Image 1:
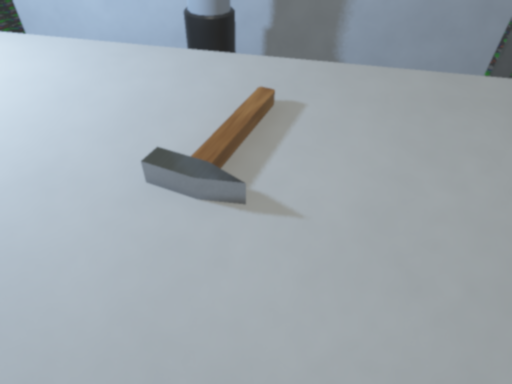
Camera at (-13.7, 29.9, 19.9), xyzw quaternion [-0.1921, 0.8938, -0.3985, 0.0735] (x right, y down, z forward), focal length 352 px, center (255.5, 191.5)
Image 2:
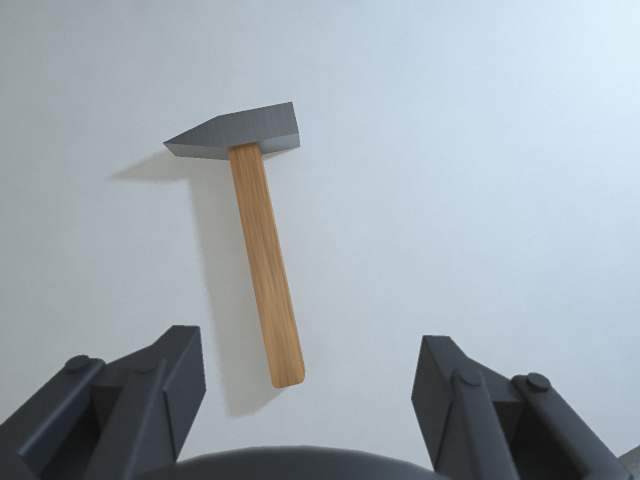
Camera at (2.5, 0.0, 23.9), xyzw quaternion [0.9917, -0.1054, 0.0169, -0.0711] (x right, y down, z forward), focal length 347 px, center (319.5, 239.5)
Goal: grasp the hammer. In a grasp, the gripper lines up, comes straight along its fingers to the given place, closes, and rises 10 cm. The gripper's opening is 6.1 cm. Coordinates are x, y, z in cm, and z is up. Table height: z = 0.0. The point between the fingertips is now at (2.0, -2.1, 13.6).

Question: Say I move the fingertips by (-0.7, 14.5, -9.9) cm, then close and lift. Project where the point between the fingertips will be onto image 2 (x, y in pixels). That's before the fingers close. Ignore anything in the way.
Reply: (252, 97)

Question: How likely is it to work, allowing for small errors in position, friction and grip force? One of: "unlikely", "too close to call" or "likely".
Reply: unlikely

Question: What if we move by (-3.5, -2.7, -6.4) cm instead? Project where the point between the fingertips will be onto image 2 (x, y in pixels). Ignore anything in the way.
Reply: (249, 412)

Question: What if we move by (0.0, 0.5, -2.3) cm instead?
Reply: (308, 337)

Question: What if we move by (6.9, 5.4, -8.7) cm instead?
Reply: (411, 207)

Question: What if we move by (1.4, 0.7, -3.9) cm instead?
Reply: (340, 318)

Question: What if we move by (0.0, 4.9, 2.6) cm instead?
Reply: (265, 173)

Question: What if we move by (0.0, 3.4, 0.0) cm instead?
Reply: (286, 250)

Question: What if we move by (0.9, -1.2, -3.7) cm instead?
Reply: (340, 372)

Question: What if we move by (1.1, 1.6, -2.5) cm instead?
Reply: (330, 299)
